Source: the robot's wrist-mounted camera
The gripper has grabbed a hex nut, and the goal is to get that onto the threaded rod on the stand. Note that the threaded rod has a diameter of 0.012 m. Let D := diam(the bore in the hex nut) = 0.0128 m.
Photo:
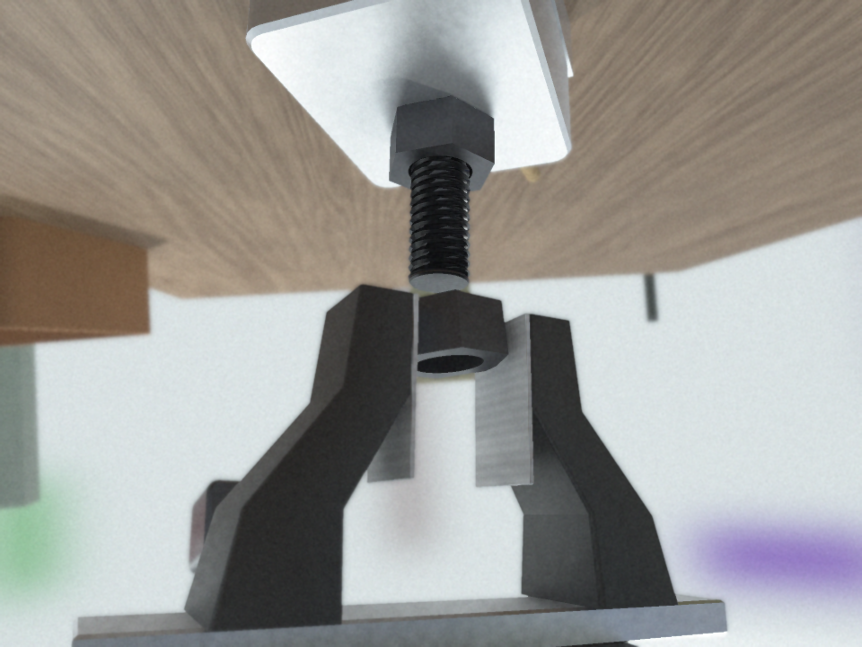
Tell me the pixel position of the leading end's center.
(443, 310)
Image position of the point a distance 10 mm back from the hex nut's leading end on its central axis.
(448, 363)
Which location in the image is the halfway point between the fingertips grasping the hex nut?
(449, 316)
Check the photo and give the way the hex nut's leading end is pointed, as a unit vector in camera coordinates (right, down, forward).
[-0.08, -0.95, 0.30]
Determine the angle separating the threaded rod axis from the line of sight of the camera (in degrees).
70.4 degrees
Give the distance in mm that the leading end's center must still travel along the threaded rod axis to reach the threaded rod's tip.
5.9 mm
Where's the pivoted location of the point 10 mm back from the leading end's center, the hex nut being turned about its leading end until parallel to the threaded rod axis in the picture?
(442, 363)
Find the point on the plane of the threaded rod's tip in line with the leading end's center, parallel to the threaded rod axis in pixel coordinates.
(443, 280)
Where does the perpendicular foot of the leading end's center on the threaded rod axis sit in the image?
(438, 313)
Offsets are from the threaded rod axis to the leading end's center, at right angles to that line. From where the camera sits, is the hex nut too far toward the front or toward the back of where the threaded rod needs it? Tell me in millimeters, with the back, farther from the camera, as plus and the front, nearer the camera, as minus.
-2.1 mm
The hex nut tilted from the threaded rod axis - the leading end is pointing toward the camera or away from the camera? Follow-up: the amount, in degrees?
Away, 1.3 degrees
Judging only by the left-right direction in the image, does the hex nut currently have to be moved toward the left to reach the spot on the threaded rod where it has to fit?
Yes
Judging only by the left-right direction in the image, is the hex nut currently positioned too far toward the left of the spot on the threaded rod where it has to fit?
No
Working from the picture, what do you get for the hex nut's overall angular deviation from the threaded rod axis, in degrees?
5.7 degrees
